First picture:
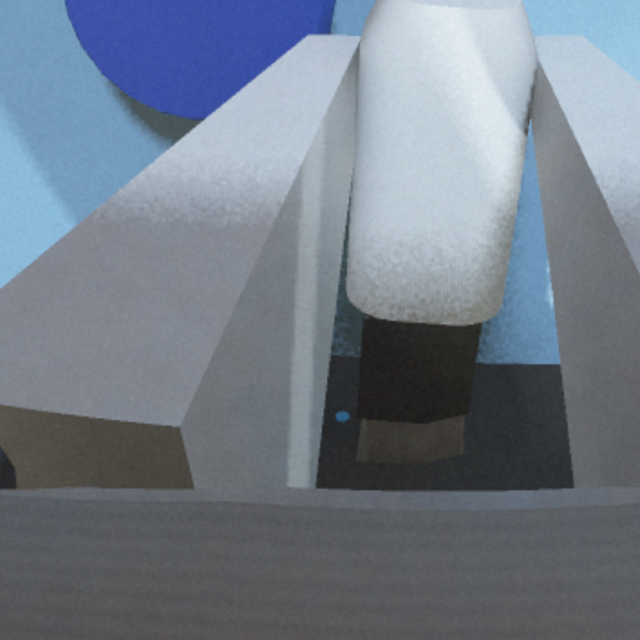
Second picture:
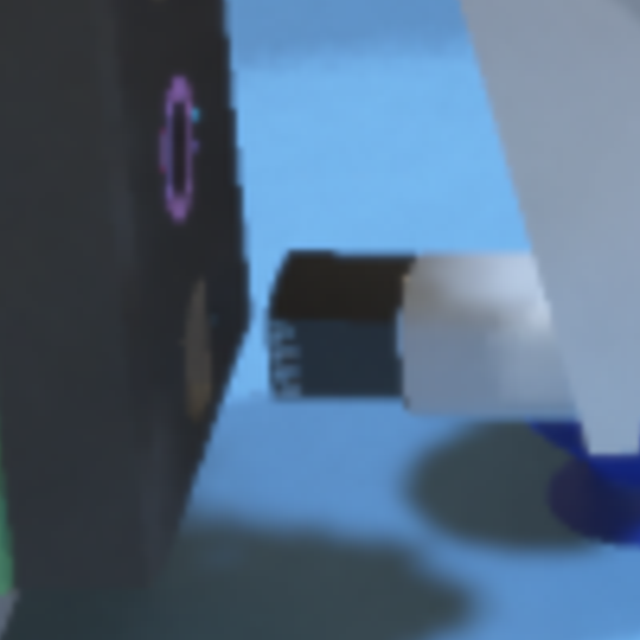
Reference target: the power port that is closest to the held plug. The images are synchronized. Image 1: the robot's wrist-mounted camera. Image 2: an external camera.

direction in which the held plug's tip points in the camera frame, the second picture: [-1.00, 0.00, 0.09]
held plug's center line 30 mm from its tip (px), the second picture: (501,335)
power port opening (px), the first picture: (412,422)
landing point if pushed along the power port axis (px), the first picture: (412,438)
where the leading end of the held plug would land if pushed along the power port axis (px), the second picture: (195,333)
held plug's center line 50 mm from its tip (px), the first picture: (448,48)
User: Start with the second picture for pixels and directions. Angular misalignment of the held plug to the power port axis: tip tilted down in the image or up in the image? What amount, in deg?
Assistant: up, 1 deg
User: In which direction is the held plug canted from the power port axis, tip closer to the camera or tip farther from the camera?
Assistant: farther
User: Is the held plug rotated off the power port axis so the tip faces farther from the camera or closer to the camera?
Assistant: farther
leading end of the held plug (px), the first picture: (414,382)
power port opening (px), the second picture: (197,355)
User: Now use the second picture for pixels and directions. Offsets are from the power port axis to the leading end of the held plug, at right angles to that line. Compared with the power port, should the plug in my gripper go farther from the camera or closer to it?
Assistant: It should go farther from the camera.
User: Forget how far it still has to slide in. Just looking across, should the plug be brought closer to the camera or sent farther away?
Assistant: farther away
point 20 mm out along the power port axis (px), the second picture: (346,353)
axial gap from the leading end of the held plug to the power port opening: 11.3 mm
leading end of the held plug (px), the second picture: (279,332)
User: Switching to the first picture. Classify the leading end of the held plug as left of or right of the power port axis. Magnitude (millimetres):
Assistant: right, 0.1 mm
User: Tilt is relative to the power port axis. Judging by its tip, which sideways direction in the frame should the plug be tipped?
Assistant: Right
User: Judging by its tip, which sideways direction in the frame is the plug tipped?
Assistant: Left
